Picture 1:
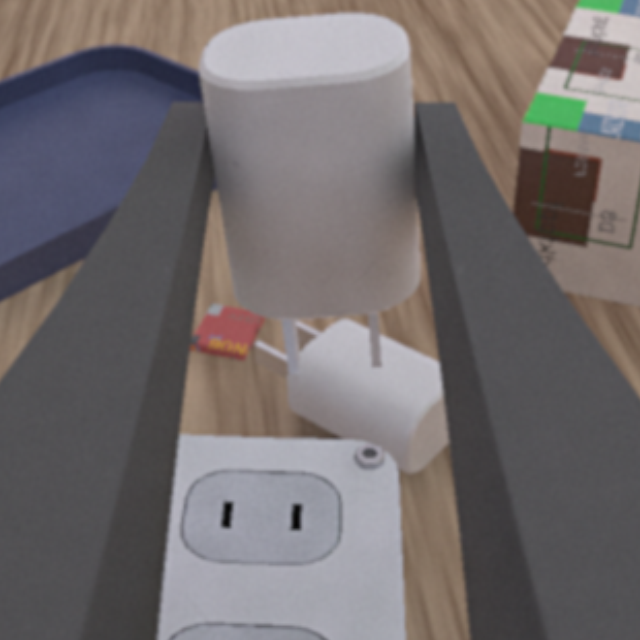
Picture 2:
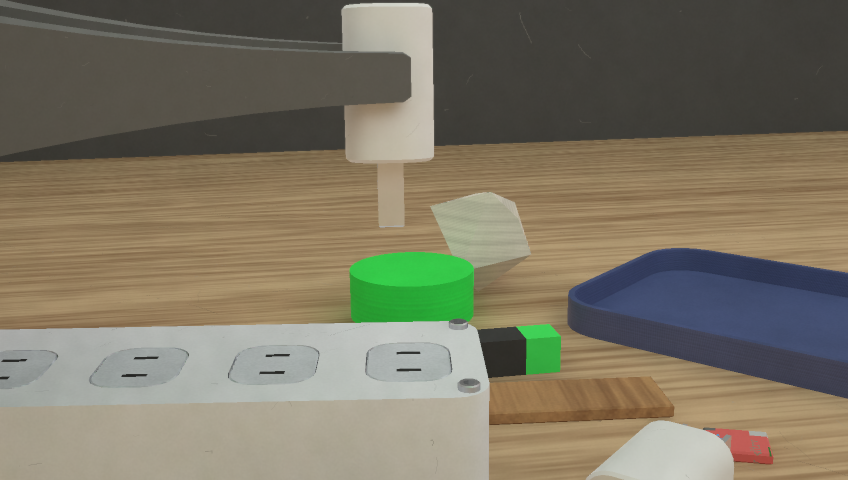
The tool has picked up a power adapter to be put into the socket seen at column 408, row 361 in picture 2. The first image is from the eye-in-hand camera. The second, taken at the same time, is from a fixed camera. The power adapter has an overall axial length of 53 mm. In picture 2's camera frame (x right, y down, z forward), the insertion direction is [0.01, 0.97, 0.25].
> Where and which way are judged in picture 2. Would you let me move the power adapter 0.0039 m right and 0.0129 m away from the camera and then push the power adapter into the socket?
No. Swing the power adapter's upper end 5° toward the camera, pivoting on its tip. Then make that move, and push it straight in.
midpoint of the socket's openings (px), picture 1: (261,515)
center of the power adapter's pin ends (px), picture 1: (335,359)
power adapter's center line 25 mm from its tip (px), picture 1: (321,225)
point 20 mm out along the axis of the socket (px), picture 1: (258,440)
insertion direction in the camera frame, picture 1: [0.00, 0.90, 0.43]
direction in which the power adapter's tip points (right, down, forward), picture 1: [0.09, 0.90, 0.43]
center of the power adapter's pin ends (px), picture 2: (391,223)
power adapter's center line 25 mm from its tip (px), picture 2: (389,122)
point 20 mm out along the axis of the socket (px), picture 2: (407,291)
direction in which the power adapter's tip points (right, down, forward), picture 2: [0.02, 0.99, 0.16]
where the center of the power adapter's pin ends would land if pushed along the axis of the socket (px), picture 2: (394,379)
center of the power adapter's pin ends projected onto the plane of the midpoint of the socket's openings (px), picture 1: (332,533)
